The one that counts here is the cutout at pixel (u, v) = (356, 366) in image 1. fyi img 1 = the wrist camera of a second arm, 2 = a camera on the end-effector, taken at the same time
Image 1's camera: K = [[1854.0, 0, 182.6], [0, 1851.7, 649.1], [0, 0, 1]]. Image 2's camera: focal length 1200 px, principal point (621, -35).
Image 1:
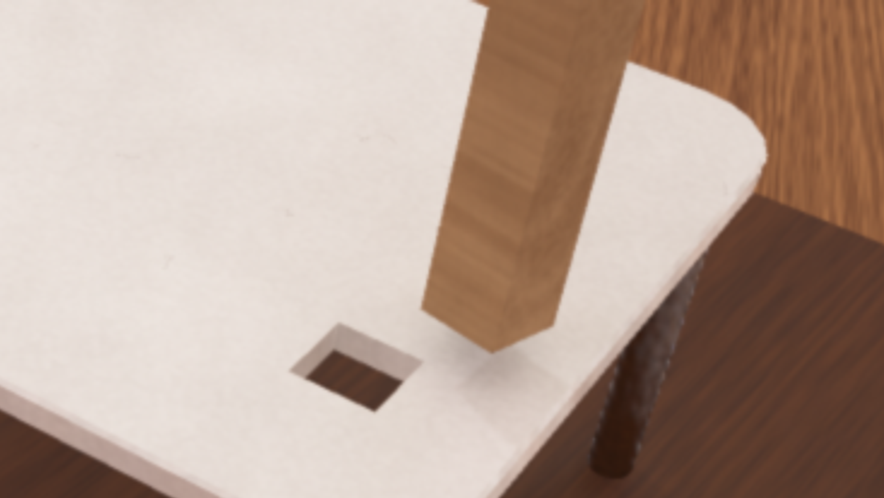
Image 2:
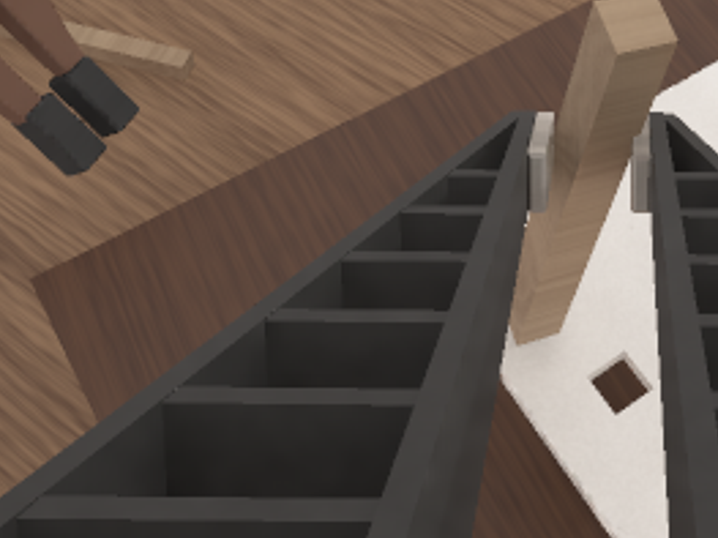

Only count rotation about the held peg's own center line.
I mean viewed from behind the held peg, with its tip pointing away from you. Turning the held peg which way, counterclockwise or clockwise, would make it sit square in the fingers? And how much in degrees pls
21.9° clockwise
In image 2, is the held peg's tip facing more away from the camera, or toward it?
away
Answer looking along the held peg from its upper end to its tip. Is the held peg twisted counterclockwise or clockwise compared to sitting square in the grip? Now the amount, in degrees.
21.9° counterclockwise
